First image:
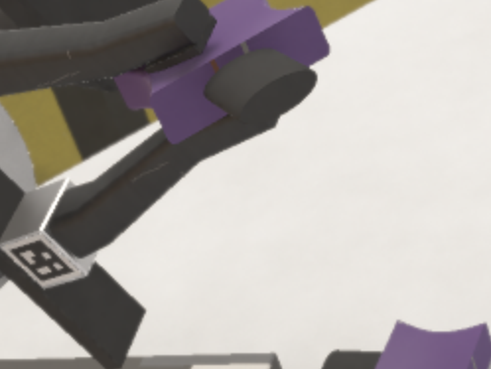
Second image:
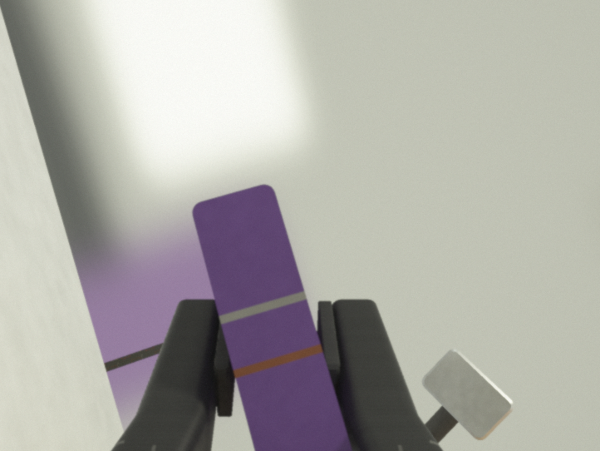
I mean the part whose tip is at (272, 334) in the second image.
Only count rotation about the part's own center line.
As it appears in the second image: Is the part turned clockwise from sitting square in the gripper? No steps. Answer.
no
